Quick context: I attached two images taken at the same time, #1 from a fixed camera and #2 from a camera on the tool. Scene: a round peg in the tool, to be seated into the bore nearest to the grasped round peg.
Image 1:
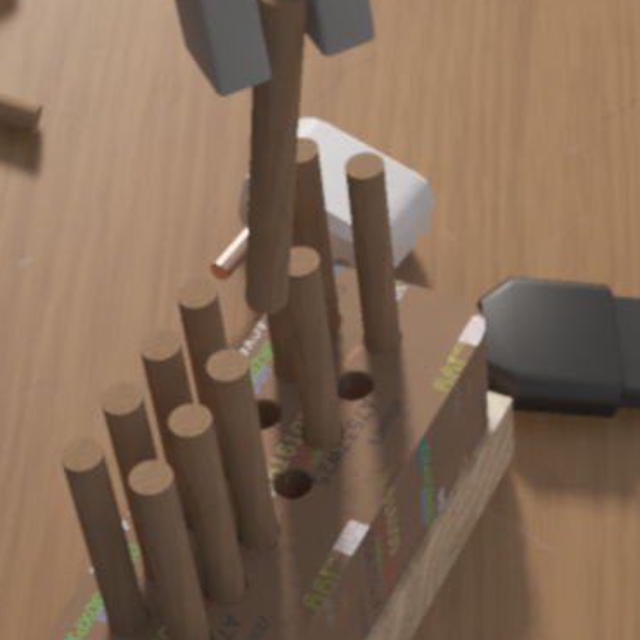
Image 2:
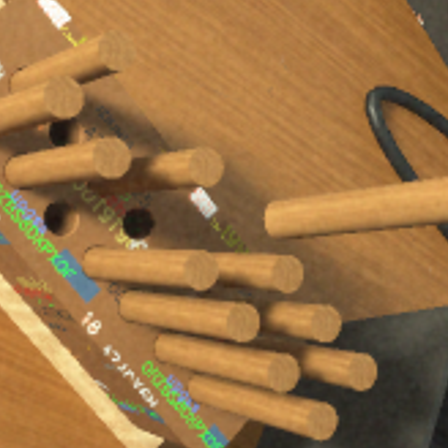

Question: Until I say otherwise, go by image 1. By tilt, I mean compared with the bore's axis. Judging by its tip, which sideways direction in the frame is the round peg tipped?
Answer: Left
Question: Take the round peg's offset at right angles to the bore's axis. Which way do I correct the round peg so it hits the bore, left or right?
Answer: left
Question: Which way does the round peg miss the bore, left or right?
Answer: right
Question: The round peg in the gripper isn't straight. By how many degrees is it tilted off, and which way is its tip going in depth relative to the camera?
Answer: 10°, tip away from the camera
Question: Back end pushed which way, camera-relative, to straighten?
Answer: Away from the camera.
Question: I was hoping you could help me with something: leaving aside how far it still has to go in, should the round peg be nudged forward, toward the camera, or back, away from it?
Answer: back
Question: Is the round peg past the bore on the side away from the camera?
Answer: No
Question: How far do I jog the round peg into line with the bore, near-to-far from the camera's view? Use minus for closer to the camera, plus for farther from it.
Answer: +2.3 mm
